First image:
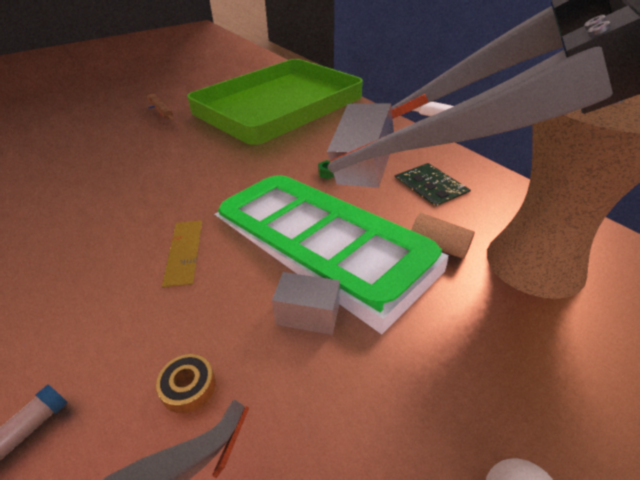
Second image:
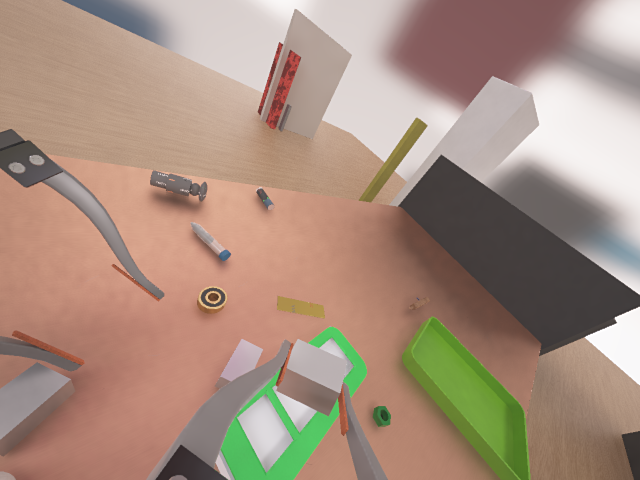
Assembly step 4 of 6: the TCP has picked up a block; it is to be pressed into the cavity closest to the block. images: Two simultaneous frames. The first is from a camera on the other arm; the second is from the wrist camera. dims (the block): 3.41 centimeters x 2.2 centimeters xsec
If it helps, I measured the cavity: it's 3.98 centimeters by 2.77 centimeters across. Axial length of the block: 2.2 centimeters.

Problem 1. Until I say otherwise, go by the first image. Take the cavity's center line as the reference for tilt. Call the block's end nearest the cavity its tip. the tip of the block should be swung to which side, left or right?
left

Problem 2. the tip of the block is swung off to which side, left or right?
right

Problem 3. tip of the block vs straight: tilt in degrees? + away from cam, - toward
+16°

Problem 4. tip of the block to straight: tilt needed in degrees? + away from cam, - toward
-16°

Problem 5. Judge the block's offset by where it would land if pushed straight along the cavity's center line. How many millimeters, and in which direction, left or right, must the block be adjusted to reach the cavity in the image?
4.5 mm, right

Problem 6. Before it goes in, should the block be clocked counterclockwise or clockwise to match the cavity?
clockwise

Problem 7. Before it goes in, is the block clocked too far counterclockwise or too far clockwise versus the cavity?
counterclockwise

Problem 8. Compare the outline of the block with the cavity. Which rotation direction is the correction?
Clockwise

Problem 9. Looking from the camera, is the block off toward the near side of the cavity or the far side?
Near side
